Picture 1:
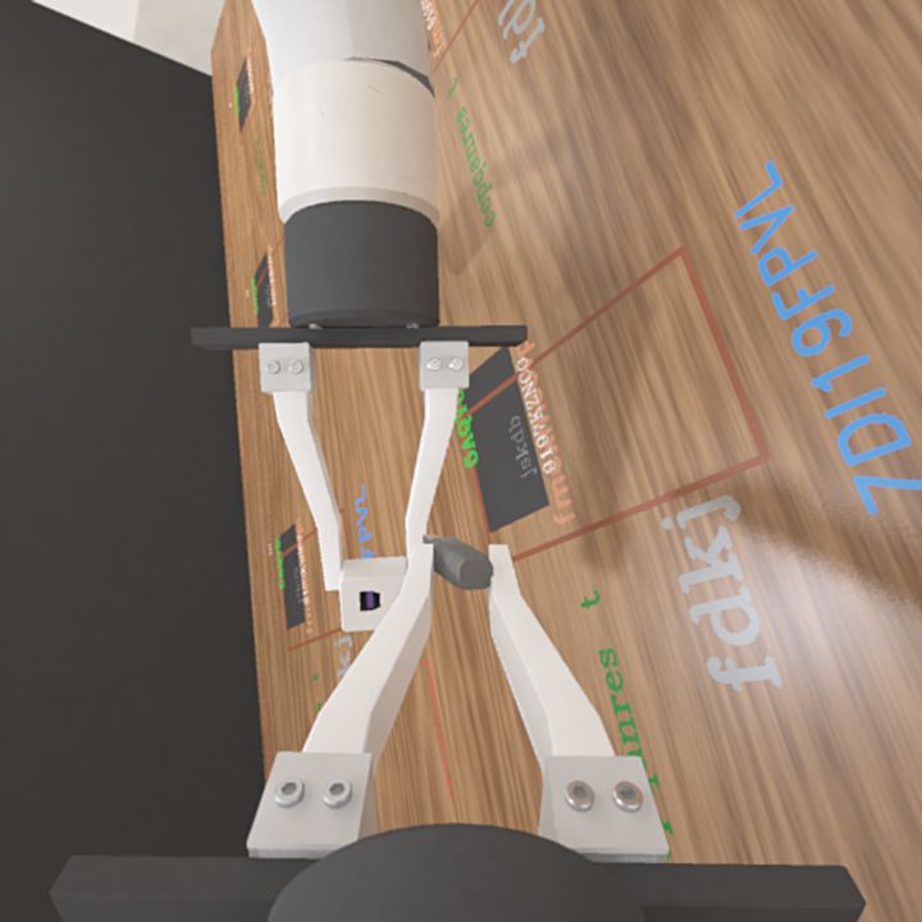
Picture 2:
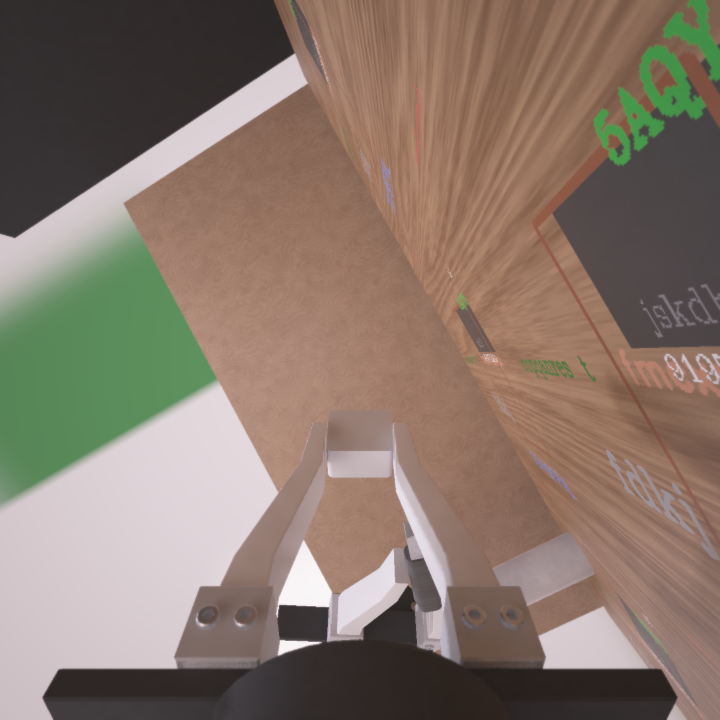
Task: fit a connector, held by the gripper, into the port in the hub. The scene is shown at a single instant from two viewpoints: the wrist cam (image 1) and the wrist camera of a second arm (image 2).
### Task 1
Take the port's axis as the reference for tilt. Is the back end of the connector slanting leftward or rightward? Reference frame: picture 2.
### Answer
It slants rightward.
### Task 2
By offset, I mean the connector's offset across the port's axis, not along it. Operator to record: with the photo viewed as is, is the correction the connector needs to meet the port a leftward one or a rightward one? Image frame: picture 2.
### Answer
Leftward
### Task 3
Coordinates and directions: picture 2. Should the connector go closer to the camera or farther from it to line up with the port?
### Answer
Farther
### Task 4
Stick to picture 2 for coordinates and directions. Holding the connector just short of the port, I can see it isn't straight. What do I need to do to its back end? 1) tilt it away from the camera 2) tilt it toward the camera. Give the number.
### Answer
1
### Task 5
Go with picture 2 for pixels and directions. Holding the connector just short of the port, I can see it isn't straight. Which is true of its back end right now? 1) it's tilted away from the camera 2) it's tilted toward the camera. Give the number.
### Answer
2
